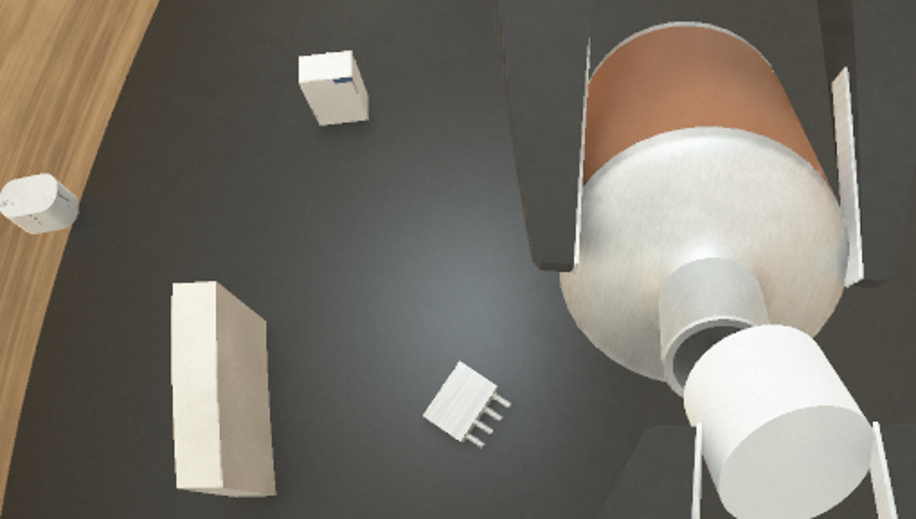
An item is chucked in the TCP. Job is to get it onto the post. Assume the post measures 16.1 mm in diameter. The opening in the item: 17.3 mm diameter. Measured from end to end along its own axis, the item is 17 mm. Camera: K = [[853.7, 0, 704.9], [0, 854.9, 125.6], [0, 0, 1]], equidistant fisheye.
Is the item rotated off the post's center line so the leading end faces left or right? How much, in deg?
left, 11°
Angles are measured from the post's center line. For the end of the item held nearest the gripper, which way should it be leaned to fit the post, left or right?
left
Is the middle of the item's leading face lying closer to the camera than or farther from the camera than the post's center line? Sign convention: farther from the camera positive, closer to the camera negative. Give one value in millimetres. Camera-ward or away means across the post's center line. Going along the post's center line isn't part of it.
1
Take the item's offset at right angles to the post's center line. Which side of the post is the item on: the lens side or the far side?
the far side
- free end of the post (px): (720,364)
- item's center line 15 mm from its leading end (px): (793,458)
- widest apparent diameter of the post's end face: 116 px
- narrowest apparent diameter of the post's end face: 90 px
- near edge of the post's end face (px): (711,318)
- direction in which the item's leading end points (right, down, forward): [-0.26, -0.36, 0.89]
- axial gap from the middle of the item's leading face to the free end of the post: 4 mm
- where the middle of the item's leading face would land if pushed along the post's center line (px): (751,365)
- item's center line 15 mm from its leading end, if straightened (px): (770,461)
